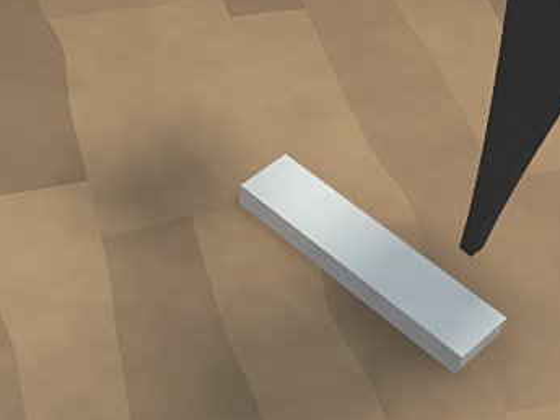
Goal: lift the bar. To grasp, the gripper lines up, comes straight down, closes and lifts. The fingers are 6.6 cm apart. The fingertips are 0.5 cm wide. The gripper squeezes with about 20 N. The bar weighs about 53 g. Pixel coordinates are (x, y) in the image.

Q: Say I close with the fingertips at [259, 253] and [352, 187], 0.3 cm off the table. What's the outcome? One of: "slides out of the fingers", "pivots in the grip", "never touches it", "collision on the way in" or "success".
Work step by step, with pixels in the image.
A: Way in: clear.
The fingers overlap it by 1.1 cm from their tips.
Width at the pads: 3.1 cm
Once gripped, the pads press on it head-on.
Weight: about 53 g
Center of mass: [364, 257], 3.7 cm horizontally from the middle of where it's gripped
The pads can hold that.
Answer: success
